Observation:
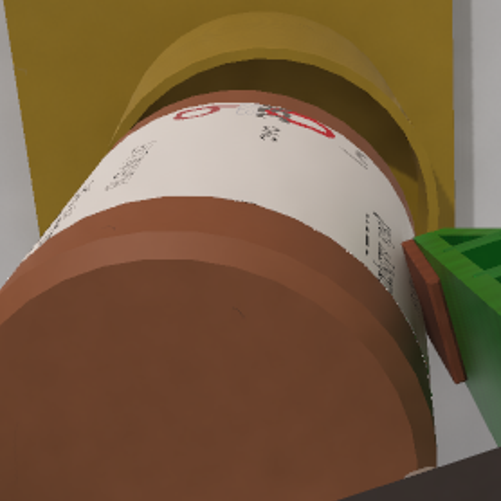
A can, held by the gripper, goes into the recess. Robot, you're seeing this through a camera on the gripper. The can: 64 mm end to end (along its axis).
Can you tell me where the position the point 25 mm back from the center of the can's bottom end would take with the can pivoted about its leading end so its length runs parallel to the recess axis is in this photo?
(247, 317)

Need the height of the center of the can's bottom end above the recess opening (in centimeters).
1.37

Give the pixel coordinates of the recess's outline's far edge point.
(271, 370)

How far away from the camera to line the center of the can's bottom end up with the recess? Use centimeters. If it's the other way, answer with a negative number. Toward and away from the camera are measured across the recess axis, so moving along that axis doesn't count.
-0.08

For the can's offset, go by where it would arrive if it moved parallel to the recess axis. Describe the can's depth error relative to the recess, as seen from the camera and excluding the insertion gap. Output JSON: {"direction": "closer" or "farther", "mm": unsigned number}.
{"direction": "farther", "mm": 0.8}

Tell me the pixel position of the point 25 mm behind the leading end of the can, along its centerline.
(228, 322)

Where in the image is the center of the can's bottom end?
(247, 255)

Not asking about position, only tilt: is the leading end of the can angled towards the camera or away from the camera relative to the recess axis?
Towards

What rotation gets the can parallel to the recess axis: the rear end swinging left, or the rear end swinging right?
Right

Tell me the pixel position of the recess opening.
(267, 223)

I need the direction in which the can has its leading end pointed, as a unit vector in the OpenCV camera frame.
[0.05, -0.41, 0.91]

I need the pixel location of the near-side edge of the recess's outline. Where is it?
(263, 58)

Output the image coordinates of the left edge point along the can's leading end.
(94, 254)

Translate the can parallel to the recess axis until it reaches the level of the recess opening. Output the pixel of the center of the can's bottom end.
(247, 228)

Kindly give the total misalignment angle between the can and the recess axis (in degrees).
6
